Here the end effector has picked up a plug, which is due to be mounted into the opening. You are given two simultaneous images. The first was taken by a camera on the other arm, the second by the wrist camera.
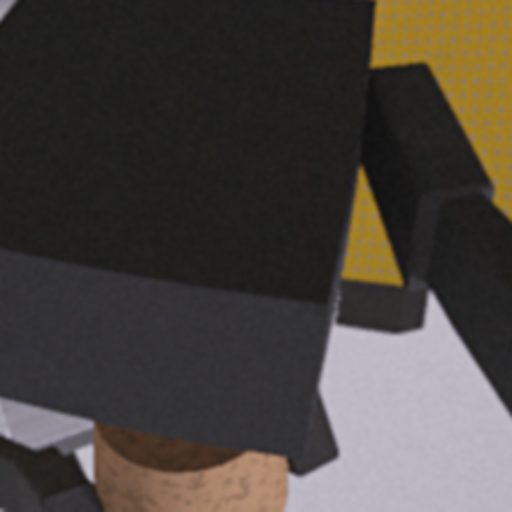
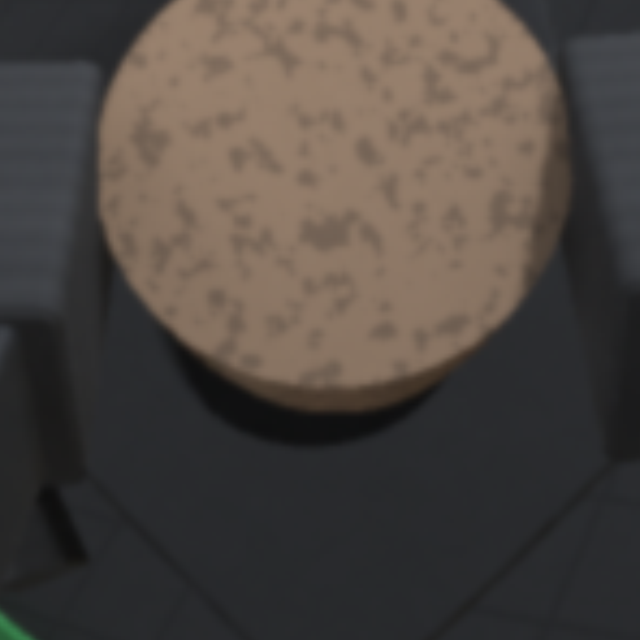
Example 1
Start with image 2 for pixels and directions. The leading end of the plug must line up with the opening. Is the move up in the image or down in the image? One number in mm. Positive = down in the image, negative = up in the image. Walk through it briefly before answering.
Leading end at (337, 245), opening at (312, 290)
Gap along the axis ≈ 29.3 mm
Pushed straight in, it lands at (343, 295)
Its miss has a component of 5.9 px down in the image
Scale that way ≈ 10.03 px/mm
Offset = 5.9 / 10.03 = 0.6 mm
Answer: -0.6

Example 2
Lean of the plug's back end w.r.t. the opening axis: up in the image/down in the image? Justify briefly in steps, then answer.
Leading end at (337, 245)
20 mm back along its center line: (334, 173)
If it were straight, that would be at (331, 199)
The difference has a component of 25.5 px up in the image
At about 13.83 px/mm, that's 25.5 / 13.83 = 1.8 mm
Its back end leans asin(1.8 / 20) = 5° that way, so its leading end points down in the image
Answer: Up
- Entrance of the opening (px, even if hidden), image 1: (168, 287)
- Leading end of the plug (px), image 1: (185, 403)
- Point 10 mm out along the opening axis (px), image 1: (169, 335)
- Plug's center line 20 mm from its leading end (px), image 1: (190, 476)
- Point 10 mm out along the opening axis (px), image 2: (308, 274)
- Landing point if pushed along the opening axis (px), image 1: (186, 277)

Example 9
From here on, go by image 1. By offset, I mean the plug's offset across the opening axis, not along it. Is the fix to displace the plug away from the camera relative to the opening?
No

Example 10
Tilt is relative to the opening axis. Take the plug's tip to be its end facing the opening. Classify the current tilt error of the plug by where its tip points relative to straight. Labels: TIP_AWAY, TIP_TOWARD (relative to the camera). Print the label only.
TIP_AWAY
